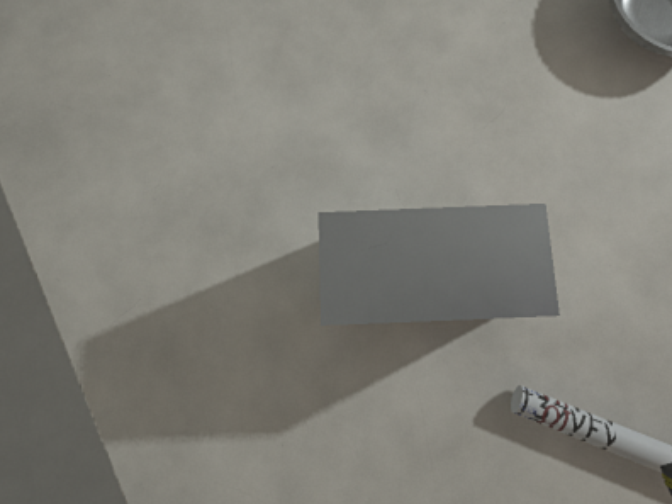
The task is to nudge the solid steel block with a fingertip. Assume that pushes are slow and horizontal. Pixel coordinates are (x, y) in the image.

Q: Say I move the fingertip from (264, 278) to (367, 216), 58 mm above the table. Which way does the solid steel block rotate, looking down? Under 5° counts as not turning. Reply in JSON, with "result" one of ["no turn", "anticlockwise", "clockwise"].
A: {"result": "clockwise"}
